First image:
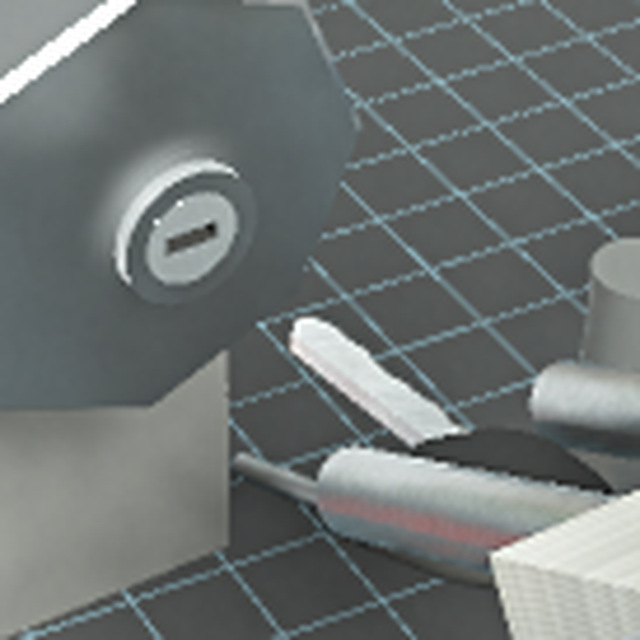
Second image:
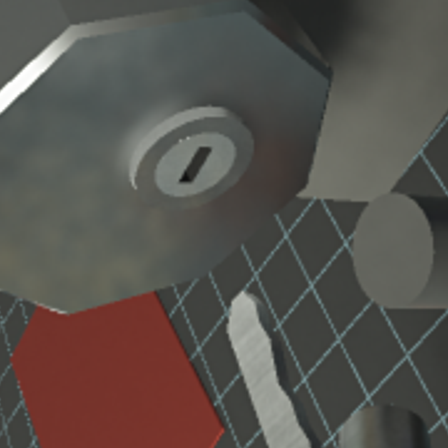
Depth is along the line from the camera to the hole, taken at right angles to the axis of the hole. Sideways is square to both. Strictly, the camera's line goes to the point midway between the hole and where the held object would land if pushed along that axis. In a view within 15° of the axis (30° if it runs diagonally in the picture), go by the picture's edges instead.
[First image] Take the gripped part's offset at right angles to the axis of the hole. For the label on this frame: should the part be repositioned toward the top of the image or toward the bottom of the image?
Bottom
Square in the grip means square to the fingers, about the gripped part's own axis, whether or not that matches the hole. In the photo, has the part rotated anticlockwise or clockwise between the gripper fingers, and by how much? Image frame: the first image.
It has rotated 12° clockwise between the fingers.
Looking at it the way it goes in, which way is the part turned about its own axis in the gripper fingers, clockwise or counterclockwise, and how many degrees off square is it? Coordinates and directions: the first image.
12° clockwise
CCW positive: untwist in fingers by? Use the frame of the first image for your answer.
+12°
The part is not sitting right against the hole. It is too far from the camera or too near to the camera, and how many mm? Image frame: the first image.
Too near to the camera, by 3.2 mm.
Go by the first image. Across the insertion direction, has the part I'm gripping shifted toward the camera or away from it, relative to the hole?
It has shifted toward the camera.
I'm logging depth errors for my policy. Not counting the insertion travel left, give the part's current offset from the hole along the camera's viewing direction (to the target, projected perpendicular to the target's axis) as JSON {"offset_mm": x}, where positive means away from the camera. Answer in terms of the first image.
{"offset_mm": -3.2}
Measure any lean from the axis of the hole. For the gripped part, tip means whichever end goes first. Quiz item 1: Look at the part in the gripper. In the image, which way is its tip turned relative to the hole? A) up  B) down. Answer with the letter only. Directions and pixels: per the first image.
B
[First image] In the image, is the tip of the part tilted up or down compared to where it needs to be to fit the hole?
down
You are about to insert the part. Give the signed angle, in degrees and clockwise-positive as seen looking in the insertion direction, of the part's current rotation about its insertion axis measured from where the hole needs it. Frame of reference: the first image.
+12°
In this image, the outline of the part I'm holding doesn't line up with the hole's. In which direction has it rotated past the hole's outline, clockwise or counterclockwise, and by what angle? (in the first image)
Clockwise, 12°.
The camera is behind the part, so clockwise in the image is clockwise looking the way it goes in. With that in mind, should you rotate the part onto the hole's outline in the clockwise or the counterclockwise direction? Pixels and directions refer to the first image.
Rotate it in the counterclockwise direction.
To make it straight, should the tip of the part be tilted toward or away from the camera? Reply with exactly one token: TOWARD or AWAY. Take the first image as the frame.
TOWARD
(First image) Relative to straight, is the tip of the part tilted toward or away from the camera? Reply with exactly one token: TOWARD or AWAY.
AWAY
